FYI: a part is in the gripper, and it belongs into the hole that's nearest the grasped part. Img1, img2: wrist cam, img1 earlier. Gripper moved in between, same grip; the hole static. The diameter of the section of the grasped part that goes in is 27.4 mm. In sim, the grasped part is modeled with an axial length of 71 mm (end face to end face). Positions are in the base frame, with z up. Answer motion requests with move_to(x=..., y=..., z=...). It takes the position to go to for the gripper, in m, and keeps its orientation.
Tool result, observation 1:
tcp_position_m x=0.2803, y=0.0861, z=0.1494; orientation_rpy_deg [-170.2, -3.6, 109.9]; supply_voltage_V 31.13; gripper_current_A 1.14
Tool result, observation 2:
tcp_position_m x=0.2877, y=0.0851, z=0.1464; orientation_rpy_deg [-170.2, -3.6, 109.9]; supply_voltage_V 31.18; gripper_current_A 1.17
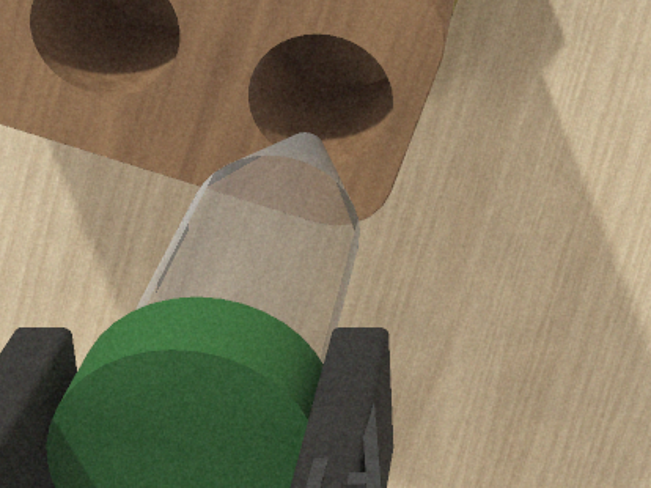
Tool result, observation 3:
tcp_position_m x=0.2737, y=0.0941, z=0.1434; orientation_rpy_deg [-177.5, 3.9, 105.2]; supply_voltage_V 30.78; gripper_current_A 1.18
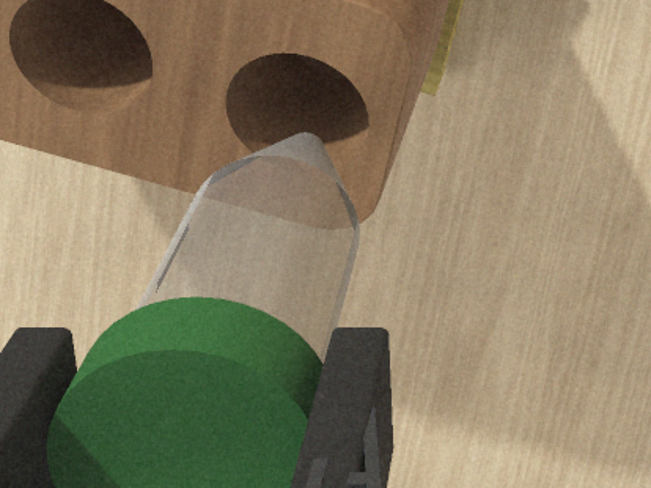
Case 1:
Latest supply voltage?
30.78 V
